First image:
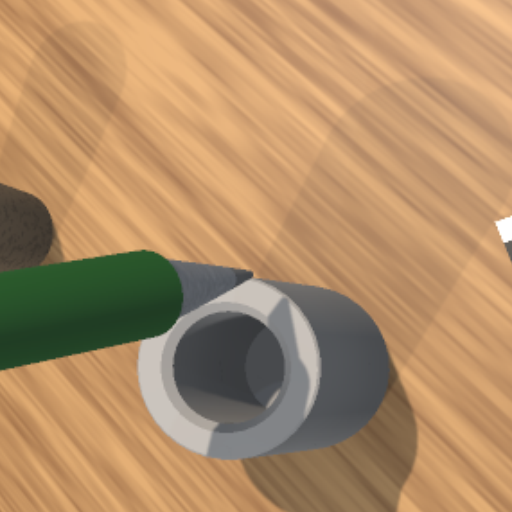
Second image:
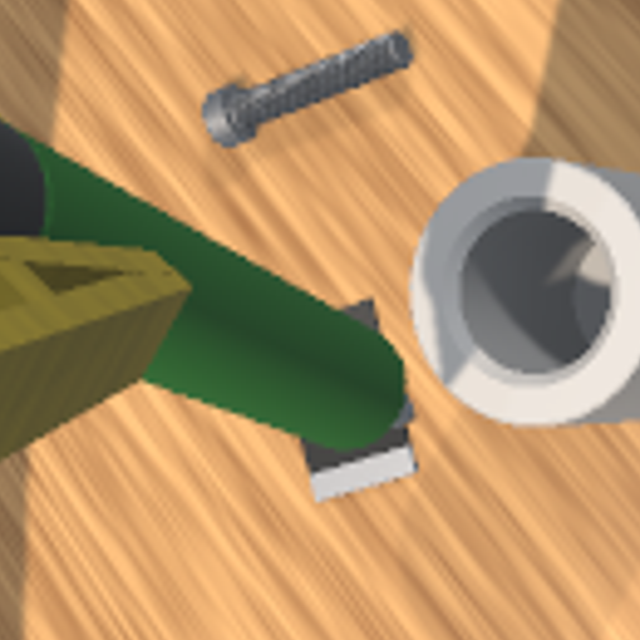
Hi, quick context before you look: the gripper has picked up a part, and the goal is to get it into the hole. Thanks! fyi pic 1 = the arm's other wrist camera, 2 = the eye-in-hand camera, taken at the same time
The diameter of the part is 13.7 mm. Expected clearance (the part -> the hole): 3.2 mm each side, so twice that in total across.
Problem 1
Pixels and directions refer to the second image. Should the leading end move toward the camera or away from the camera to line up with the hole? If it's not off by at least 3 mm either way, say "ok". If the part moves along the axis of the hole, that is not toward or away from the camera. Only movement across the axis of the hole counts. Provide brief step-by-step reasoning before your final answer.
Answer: The second image: leading end at [410, 416], hole at [527, 291]
The first image: leading end at [249, 274], hole at [223, 367]
Let g be the gap along the axis, d the offset away from the second image's camera, and s the offset downward in the second image
s ≈ 15.0 mm
In the second image it looks 12.9 mm out along the axis: 0.43 g + 0.9 d - 0.06 s = 12.9
In the first image it looks -4.0 mm out along the axis: 0.38 g - 0.92 d + 0.04 s = -4.0
Solving: g = 11.6 mm, d = 9.8 mm
Final answer: toward

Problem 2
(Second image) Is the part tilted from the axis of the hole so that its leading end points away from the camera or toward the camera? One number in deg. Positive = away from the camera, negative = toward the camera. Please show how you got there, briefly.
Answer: Leading end at [410, 416]
50 mm back along its center line: [275, 354]
If it were straight, that would be at [167, 427]
The difference has a component of 97.6 px toward the camera
At about 8.4 px/mm, that's 97.6 / 8.4 = 11.6 mm
Its tail end leans asin(11.6 / 50) = 13° that way, so its leading end points away from the camera
Final answer: 13

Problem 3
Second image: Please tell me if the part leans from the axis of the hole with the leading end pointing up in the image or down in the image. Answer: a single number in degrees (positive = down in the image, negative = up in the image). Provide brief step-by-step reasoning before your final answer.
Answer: Leading end at [410, 416]
50 mm back along its center line: [275, 354]
If it were straight, that would be at [167, 427]
The difference has a component of 74.0 px up in the image
At about 10.15 px/mm, that's 74.0 / 10.15 = 7.3 mm
Its tail end leans asin(7.3 / 50) = 8° that way, so its leading end points down in the image
Final answer: 8

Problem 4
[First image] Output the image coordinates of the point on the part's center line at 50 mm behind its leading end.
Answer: [40, 313]

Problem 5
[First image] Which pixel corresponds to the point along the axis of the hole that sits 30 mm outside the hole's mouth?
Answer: [147, 367]

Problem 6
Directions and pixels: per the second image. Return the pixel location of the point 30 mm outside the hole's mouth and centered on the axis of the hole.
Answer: [406, 284]

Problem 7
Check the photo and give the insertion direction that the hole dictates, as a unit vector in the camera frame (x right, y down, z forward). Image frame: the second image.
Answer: [0.61, 0.06, 0.79]

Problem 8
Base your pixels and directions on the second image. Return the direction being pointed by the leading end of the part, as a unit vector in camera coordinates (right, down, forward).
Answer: [0.40, 0.21, 0.89]

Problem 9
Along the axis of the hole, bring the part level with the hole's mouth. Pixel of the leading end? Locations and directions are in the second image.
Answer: [456, 414]

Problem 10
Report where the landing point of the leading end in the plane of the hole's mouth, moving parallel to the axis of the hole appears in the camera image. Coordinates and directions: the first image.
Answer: [275, 278]
